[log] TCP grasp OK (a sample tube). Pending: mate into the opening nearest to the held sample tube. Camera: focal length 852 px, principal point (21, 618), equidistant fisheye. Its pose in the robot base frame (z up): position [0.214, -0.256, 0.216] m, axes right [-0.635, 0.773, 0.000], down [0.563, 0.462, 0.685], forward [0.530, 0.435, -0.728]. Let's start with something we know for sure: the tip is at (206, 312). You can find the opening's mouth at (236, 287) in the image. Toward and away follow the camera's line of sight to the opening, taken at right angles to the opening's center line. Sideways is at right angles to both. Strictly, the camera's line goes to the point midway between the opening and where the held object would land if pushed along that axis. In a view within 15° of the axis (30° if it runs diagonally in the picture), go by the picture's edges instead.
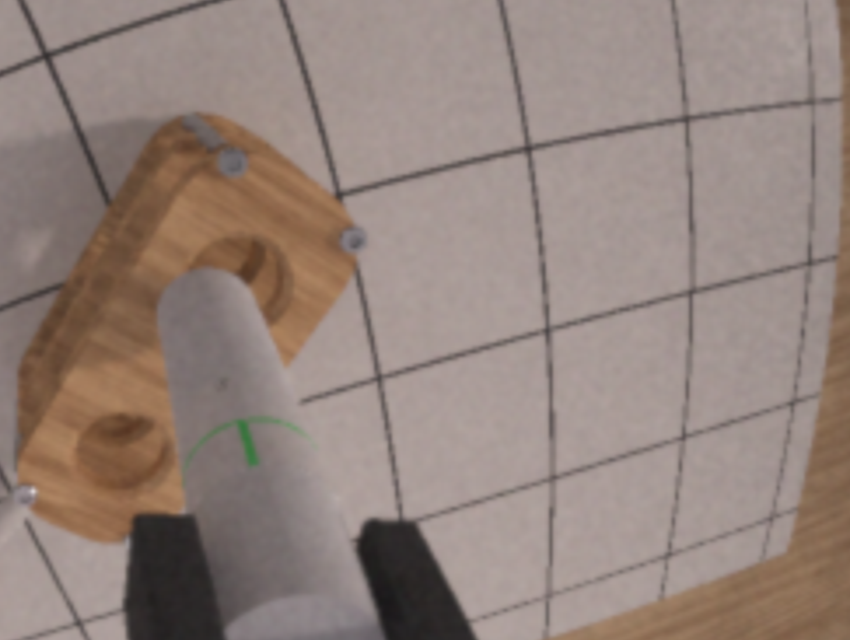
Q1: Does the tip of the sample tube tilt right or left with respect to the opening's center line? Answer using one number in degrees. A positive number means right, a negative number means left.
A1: +3
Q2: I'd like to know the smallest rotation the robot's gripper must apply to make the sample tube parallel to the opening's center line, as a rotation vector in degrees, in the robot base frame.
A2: [-3, -2, 0]
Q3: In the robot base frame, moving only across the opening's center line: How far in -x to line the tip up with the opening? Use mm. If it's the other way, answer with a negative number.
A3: +7.3
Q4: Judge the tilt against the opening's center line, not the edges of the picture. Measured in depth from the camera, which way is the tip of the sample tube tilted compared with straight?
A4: Away from the camera
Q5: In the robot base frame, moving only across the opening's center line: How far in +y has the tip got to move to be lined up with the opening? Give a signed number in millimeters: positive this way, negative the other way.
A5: +3.6
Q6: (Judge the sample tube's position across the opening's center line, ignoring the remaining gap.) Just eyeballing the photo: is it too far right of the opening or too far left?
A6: It's too far left.
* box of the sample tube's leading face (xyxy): [161, 271, 250, 352]
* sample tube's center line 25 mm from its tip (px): (222, 366)
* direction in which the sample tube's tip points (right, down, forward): [0.07, -0.68, 0.73]
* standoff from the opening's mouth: 7.0 mm
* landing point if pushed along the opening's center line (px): (200, 300)
